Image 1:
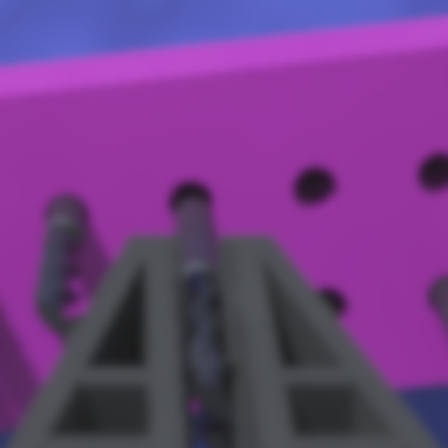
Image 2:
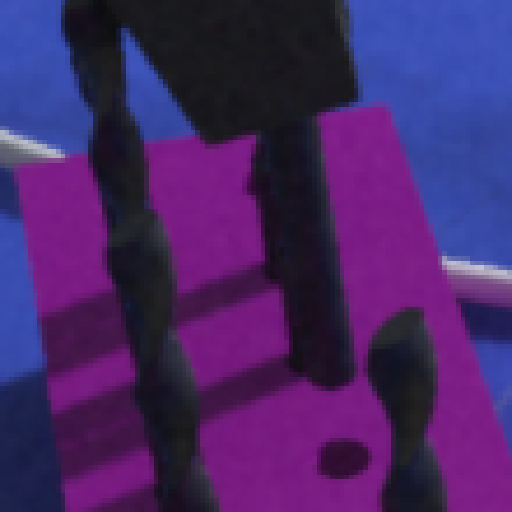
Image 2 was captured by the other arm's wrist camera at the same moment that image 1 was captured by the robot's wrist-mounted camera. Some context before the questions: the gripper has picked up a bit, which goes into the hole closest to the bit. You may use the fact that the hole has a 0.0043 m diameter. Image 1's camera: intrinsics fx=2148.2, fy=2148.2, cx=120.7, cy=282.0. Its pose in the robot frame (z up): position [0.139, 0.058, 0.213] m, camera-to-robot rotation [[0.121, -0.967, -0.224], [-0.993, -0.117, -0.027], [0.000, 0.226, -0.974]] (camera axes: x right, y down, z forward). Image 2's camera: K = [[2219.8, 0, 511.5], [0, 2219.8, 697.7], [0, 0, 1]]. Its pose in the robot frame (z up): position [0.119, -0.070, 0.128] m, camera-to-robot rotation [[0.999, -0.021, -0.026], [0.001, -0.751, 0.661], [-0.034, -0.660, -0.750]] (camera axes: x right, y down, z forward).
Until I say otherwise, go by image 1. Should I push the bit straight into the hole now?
Yes. It's lined up and straight, so push it straight in.
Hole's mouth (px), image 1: (190, 202)
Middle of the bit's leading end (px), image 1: (194, 218)
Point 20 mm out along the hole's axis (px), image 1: (198, 248)
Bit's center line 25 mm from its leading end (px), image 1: (202, 293)
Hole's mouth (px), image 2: (341, 458)
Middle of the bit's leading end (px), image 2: (332, 377)
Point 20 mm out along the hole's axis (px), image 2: (313, 228)
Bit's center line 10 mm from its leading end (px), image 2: (313, 258)
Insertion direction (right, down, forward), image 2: [0.03, 0.66, 0.75]
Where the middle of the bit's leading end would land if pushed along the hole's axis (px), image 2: (342, 459)
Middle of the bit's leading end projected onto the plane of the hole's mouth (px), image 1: (191, 201)
